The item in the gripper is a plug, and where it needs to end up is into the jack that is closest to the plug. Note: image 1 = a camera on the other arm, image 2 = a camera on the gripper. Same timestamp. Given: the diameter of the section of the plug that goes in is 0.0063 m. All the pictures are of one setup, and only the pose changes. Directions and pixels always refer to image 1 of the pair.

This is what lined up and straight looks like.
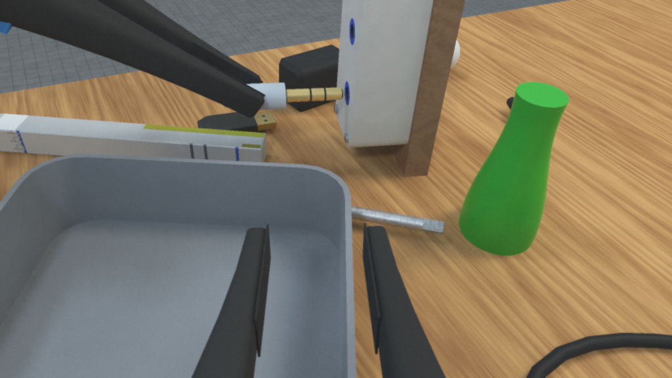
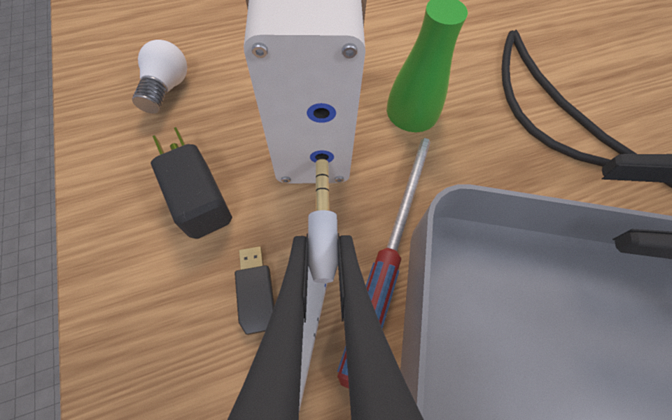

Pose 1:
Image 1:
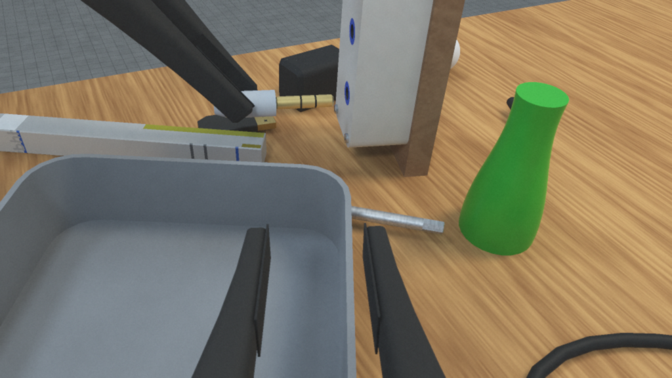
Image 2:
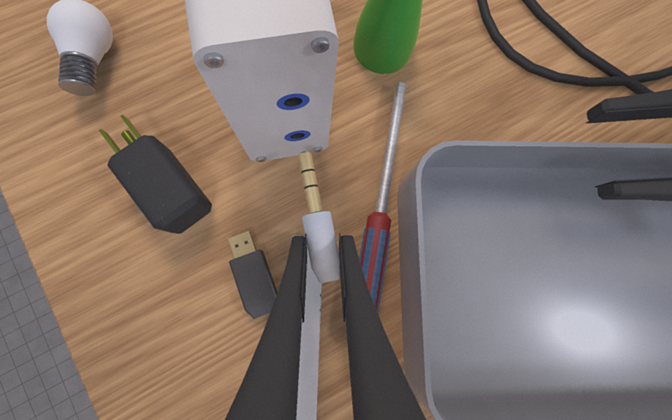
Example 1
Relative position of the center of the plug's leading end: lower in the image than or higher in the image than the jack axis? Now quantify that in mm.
Lower, 3.4 mm
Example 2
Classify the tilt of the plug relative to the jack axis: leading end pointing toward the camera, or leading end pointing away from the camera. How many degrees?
0°
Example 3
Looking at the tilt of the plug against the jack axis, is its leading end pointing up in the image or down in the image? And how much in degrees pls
0°
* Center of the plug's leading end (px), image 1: x=333, y=100

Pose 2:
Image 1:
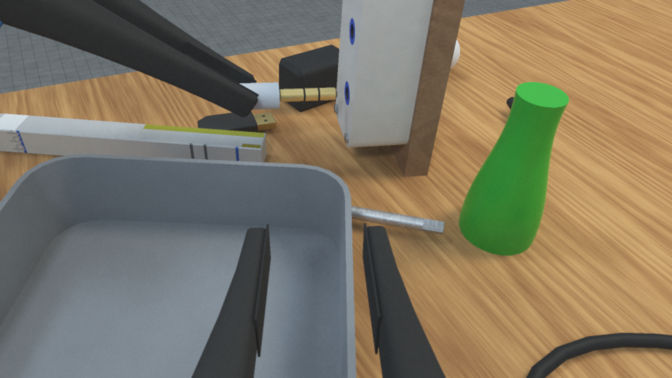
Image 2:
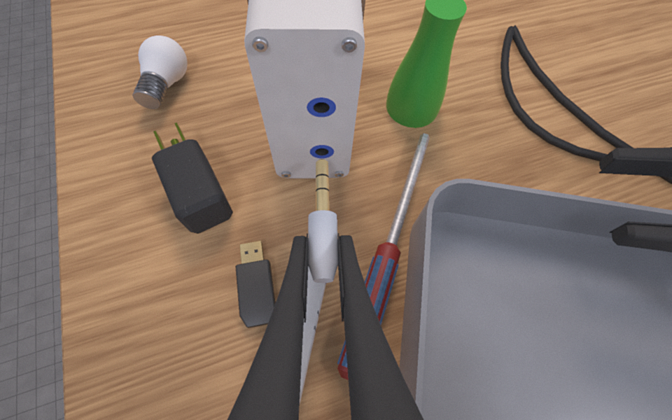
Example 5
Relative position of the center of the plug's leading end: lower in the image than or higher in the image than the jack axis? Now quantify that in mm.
0.0 mm
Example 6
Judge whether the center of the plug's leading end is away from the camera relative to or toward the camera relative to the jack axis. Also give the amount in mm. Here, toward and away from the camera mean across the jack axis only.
0.0 mm
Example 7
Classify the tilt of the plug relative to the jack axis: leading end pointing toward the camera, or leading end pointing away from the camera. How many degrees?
0°
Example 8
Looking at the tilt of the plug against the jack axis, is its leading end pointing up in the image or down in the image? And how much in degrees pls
0°
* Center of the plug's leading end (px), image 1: x=336, y=93
